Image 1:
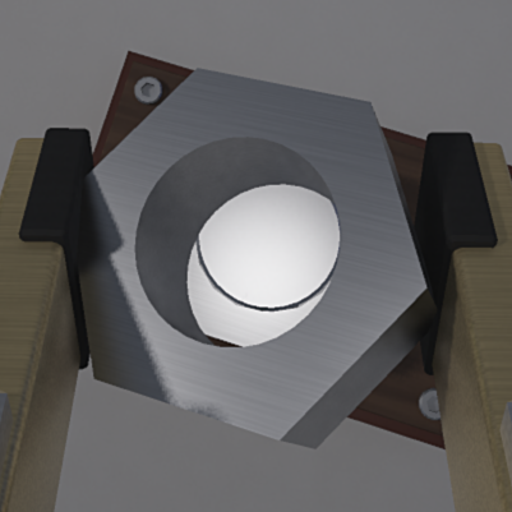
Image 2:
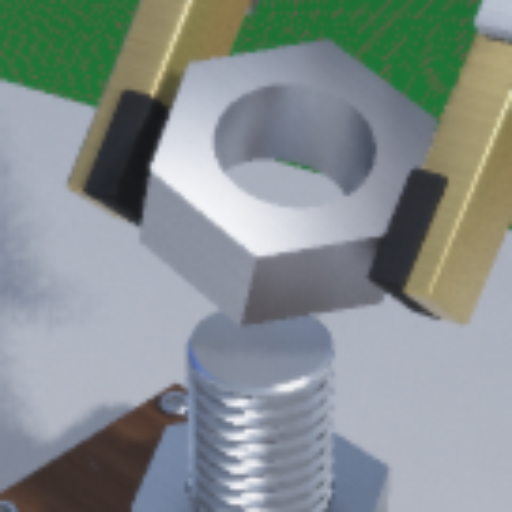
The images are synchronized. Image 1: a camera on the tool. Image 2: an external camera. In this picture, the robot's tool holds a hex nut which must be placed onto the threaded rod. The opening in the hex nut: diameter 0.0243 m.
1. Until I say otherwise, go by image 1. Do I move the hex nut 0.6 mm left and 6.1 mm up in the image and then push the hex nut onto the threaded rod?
Not yet. Swing the hex nut's rear end 14° right and 11° down in the image, pivoting on its leading end. Then make that move, and guide it straight on.
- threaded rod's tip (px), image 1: (269, 234)
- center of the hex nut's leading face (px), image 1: (275, 273)
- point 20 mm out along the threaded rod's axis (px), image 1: (270, 227)
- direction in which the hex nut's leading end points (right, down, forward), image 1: [0.26, 0.39, 0.88]
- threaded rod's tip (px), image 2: (260, 343)
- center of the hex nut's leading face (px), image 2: (275, 219)
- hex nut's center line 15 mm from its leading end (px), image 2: (288, 165)
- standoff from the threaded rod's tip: 22.3 mm
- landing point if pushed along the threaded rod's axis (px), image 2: (274, 321)
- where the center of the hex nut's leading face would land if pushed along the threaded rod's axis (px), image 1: (273, 275)
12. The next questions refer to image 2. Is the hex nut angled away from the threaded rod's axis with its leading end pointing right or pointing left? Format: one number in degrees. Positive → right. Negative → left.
-7
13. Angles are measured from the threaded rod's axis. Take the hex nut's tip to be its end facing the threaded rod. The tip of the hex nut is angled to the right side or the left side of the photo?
It is angled to the left side.
